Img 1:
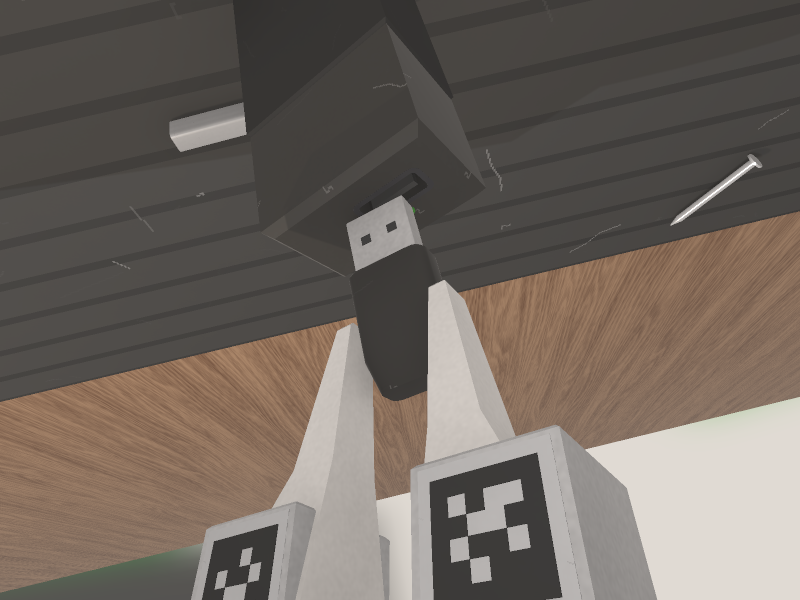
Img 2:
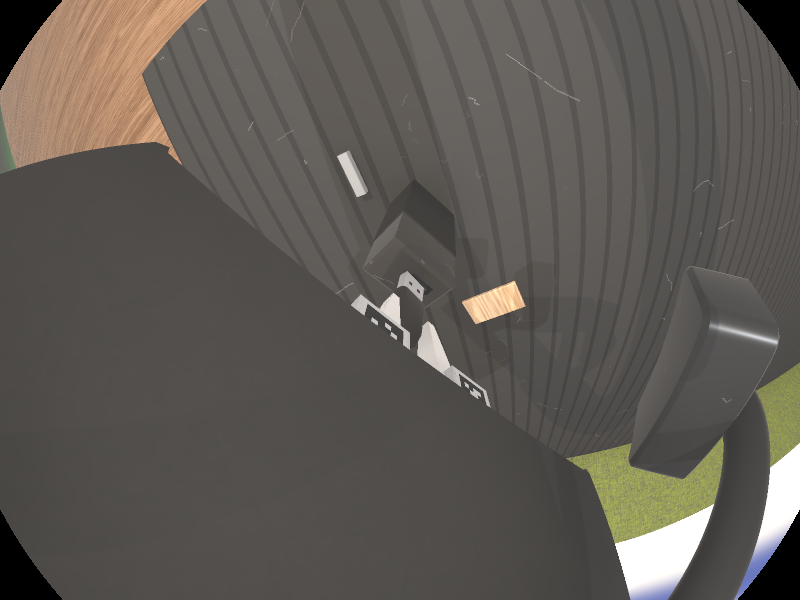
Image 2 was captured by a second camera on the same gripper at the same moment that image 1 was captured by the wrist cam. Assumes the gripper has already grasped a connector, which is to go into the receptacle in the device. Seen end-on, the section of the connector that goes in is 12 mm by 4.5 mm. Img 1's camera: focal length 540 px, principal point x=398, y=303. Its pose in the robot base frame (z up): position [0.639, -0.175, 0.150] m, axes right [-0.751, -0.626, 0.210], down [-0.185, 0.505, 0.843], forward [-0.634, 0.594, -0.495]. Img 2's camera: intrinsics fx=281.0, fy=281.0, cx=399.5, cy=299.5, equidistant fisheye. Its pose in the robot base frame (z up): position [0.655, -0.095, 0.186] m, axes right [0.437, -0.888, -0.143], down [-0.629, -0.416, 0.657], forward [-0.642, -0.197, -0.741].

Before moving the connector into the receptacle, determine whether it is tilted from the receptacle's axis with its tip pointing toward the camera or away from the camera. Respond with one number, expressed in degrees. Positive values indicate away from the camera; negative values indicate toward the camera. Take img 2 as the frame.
0.1
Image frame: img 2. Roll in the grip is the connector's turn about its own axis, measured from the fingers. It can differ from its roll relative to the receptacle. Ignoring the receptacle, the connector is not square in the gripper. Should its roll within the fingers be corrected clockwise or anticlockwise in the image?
Anticlockwise
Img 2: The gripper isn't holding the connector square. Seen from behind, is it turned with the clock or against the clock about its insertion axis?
It's turned with the clock.
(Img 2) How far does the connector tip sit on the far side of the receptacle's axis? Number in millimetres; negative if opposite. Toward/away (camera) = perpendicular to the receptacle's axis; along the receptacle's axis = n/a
-2.0
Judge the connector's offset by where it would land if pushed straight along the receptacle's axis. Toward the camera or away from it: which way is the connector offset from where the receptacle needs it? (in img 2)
Toward
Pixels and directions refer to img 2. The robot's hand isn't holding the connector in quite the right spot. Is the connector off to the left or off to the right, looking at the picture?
It's off to the left.
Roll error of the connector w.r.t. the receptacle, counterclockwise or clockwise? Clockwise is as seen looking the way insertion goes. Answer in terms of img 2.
Clockwise
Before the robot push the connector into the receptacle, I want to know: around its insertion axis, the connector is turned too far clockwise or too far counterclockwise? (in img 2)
Too far clockwise
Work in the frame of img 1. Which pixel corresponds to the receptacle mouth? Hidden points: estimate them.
x=393, y=197
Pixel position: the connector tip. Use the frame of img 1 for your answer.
x=378, y=215
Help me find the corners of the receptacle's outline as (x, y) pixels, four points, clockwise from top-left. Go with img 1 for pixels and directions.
x=357, y=209, x=413, y=171, x=429, y=185, x=375, y=221
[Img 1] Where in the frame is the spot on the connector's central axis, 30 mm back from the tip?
x=414, y=359
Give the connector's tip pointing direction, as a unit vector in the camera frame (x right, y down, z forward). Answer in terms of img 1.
[-0.21, -0.85, 0.49]
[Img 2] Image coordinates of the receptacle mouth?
x=419, y=284
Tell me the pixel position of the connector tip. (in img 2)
x=412, y=281
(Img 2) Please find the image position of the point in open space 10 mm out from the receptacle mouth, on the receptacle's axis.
x=417, y=298
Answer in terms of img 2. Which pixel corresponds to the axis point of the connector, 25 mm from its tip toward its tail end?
x=404, y=321
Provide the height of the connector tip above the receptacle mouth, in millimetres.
1.2 mm
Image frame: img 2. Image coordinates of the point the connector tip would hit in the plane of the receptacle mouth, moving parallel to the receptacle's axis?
x=412, y=280
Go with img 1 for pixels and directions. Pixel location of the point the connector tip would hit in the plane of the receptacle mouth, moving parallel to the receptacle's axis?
x=377, y=210
